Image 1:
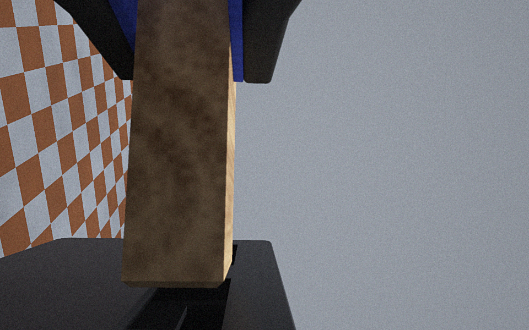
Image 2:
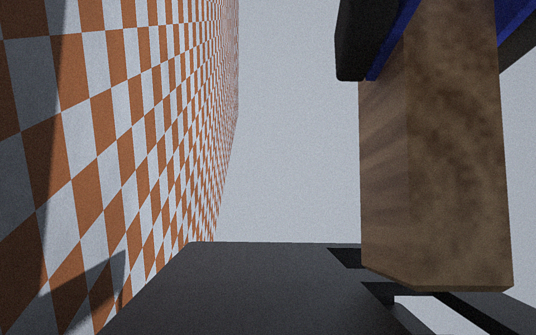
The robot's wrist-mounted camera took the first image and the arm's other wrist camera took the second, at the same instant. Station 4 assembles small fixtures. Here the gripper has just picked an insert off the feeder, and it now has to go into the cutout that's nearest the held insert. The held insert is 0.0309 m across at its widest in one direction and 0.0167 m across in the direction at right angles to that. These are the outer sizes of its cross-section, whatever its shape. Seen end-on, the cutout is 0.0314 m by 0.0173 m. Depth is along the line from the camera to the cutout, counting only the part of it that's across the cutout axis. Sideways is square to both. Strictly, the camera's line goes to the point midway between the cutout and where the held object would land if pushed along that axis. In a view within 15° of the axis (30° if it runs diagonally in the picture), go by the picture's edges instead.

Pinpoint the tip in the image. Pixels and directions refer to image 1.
(186, 275)
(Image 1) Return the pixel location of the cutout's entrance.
(183, 298)
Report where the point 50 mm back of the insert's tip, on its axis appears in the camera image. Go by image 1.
(195, 40)
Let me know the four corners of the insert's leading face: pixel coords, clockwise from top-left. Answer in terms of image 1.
(130, 287), (165, 266), (226, 266), (216, 287)
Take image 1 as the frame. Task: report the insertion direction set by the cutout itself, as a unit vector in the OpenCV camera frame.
[-0.02, 1.00, -0.03]
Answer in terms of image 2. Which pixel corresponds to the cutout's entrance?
(424, 303)
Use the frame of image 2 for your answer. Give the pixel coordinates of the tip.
(423, 279)
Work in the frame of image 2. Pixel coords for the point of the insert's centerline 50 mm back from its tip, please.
(414, 41)
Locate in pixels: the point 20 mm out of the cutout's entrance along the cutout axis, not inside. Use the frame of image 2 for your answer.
(425, 200)
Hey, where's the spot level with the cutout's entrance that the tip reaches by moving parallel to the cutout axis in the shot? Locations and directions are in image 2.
(423, 301)
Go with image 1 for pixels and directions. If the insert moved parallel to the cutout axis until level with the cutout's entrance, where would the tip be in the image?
(186, 296)
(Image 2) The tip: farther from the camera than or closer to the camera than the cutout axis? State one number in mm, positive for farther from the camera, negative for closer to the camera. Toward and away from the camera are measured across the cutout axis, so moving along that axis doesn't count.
1.3
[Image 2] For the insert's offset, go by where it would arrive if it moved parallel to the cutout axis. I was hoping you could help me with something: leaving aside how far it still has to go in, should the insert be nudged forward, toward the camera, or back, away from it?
forward
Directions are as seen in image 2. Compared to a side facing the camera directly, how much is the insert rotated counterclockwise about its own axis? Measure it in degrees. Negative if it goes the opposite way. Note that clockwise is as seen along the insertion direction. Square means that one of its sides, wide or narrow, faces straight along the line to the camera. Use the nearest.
23
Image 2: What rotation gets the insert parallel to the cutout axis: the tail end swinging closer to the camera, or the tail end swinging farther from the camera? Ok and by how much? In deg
closer, 6°
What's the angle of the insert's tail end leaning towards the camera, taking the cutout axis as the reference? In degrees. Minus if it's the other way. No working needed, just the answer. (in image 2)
-6
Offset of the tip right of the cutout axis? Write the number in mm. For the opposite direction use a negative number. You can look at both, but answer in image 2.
-0.2
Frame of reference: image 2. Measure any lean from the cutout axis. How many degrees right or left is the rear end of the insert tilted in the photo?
3° left.
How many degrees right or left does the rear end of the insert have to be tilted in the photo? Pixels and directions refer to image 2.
3° right.
